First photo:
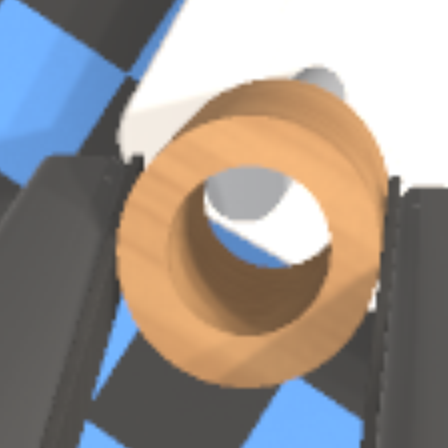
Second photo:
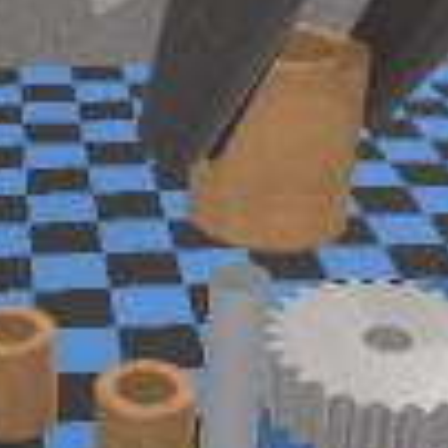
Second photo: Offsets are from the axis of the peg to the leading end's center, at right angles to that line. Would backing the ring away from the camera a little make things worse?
Yes
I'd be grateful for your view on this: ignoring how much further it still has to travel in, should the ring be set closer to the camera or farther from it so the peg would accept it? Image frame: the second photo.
closer
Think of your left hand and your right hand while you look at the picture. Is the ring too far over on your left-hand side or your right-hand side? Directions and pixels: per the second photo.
It's too far over on the right-hand side.
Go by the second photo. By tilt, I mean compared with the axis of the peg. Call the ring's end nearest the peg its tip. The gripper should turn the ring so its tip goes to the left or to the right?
So the tip goes to the right.
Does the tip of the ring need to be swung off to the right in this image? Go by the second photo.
Yes.
